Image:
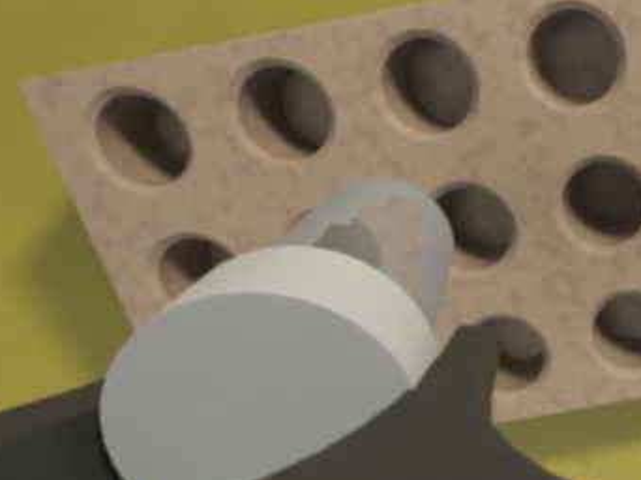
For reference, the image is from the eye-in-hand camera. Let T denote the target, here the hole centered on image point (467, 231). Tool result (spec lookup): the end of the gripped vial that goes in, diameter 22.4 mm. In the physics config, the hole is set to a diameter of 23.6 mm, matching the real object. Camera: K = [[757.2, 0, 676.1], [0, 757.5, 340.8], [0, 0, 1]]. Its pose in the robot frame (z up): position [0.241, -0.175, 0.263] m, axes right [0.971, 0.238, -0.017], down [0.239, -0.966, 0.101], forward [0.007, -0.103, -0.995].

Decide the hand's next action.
Swing the gripped vial's back end 8.8° left, pivoting on its tip. Move the gripped vial 6.2 mm left and 17.1 mm toward the bottom of the picture. Then push it straight in.
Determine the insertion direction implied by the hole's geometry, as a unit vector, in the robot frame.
[-0.11, 0.25, -0.96]
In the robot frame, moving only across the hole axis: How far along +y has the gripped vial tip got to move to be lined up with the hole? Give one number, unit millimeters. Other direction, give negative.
-17.6
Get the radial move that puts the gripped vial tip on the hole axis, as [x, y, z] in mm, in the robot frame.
[-2.1, -17.6, -4.3]
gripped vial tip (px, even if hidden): (385, 243)
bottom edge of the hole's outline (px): (471, 273)
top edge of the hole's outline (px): (462, 188)
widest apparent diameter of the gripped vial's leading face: 129 px
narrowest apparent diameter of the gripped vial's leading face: 114 px
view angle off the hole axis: 18.8°
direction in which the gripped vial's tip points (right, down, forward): [-0.18, -0.38, 0.90]
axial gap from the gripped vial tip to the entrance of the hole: 80.8 mm
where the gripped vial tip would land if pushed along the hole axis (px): (484, 168)
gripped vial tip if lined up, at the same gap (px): (363, 338)
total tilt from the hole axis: 8.9°
